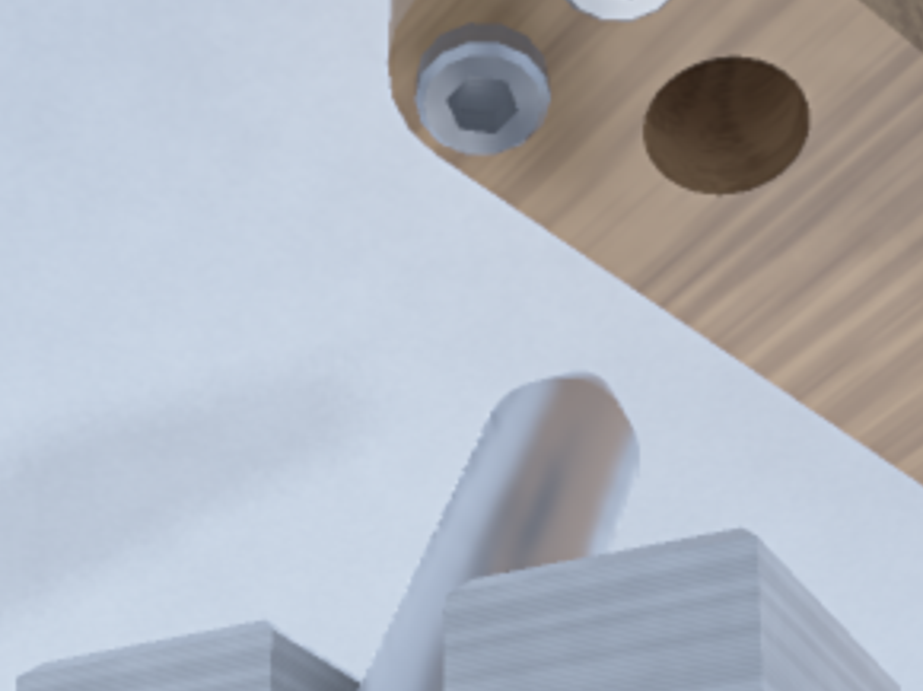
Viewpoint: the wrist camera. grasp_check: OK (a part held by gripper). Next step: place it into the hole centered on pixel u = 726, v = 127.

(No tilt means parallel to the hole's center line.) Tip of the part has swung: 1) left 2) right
2
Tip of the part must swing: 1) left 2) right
1
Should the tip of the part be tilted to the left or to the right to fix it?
The tip should be tilted to the left.
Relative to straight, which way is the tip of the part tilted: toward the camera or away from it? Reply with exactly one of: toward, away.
away
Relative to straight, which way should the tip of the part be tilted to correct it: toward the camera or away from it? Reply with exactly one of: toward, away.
toward
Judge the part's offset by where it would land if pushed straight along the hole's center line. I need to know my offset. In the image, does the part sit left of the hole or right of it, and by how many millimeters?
Left of it, 8.3 mm
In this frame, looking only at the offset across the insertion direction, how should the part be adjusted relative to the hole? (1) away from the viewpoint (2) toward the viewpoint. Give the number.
2
